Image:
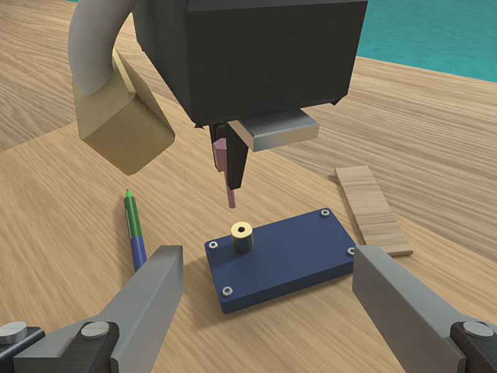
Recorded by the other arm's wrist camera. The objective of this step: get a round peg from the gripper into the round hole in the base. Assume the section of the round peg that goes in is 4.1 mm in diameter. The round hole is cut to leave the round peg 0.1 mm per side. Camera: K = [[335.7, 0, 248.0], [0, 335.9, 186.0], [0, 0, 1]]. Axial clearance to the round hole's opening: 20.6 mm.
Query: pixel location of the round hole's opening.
(241, 229)
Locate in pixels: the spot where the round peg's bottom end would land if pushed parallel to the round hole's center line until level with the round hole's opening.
(236, 231)
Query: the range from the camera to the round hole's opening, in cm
20.4 cm
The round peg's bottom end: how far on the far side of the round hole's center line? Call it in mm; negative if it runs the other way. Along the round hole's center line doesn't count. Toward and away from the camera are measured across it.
-1.0
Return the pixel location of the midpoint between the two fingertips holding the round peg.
(227, 177)
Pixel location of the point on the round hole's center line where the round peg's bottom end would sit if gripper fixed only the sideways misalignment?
(238, 204)
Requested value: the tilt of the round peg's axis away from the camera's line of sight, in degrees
46
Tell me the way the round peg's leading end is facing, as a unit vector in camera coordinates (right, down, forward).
[0.07, 0.75, 0.66]
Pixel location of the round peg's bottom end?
(232, 206)
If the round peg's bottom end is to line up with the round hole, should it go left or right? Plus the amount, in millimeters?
3.3 mm right
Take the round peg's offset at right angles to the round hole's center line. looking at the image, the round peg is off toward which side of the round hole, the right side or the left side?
the left side
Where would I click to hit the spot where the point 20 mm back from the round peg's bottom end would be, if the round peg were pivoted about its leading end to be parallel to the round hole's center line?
(228, 179)
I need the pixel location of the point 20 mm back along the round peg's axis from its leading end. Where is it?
(228, 179)
